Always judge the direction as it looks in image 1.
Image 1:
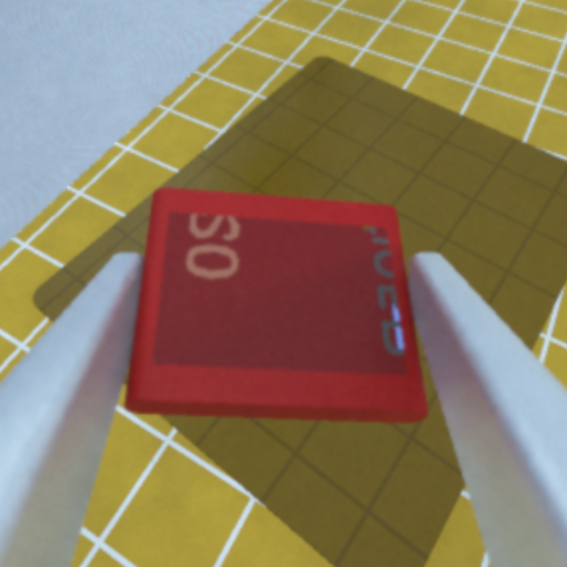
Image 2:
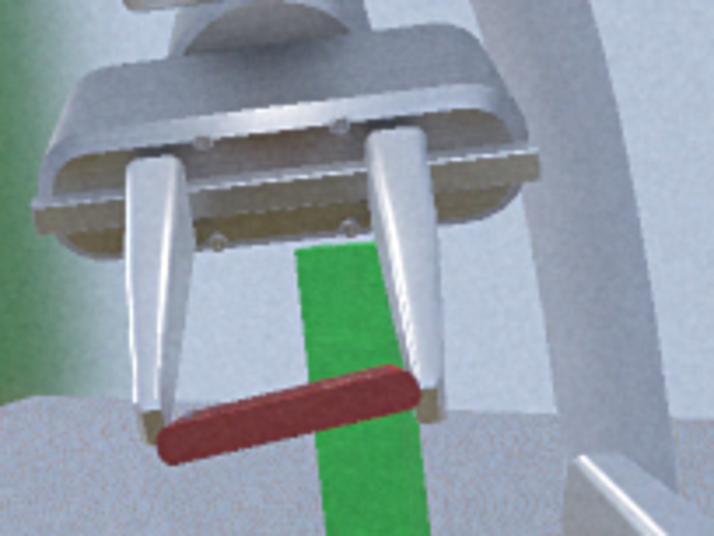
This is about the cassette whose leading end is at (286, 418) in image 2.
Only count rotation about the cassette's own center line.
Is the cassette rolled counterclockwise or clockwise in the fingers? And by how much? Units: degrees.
clockwise, 9 deg
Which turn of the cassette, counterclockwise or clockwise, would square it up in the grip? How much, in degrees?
counterclockwise, 9 deg
